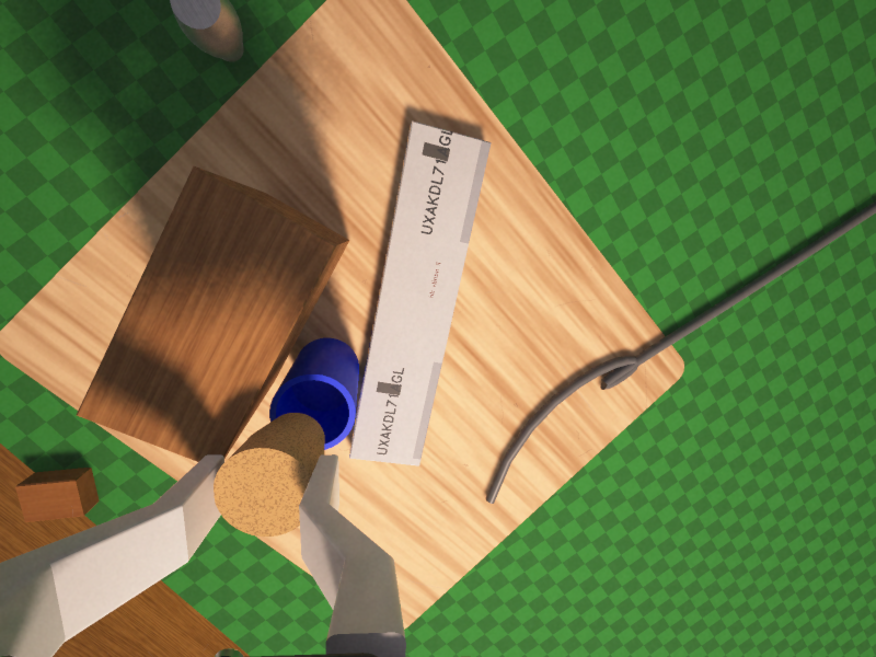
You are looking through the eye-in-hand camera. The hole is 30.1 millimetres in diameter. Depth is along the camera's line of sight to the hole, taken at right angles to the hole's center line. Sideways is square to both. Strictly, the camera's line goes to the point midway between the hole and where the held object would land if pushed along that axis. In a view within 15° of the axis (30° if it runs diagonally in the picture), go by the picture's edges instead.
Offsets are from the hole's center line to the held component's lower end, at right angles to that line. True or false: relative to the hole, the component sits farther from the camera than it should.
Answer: True
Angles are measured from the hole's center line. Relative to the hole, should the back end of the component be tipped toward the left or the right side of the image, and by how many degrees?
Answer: Toward the right side, 6 degrees
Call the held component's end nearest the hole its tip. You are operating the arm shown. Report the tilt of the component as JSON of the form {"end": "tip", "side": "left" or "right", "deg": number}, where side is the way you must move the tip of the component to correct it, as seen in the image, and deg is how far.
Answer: {"end": "tip", "side": "left", "deg": 6}
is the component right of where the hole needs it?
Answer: no
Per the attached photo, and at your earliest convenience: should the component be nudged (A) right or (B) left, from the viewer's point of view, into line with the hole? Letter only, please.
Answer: A
